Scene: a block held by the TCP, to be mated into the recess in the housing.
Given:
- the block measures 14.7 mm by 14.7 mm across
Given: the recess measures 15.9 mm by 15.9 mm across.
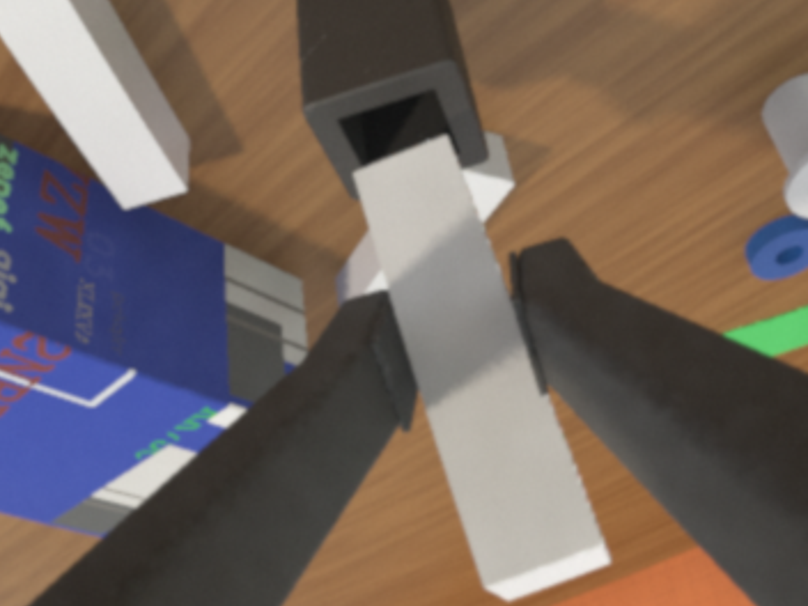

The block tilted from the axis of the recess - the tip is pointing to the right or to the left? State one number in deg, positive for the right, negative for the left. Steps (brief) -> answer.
Tip at x=412, y=178
50 mm back along its center line: x=519, y=484
If it were straight, that would be at x=469, y=486
The difference has a component of 50.4 px to the right
At about 8.02 px/mm, that's 50.4 / 8.02 = 6.3 mm
Its tail end leans asin(6.3 / 50) = 7° that way, so its tip points to the left
Answer: -7
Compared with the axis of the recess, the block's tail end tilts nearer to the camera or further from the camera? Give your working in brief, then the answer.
If it were straight, the block would be seen about 49° from end-on
It's seen about 54° from end-on
Its tail end leans 54 - 49 = 5° further from the camera, so its tip points nearer to the camera
Answer: further
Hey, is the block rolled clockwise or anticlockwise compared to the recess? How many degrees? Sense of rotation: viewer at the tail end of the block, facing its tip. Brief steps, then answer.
Across its tip, its midline runs from x=368, y=196 to x=457, y=160
Matched to the recess, that would run from x=368, y=196 to x=457, y=160
So it's rolled about 0°
Answer: 0°
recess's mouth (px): x=400, y=136
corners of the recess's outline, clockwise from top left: x=336, y=119, x=435, y=88, x=460, y=153, x=369, y=181
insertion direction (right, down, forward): [-0.19, -0.82, 0.55]
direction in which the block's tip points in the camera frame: [-0.31, -0.83, 0.46]
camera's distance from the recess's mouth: 14.3 cm
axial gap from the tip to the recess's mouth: 9.0 mm
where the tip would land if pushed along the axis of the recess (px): x=405, y=136
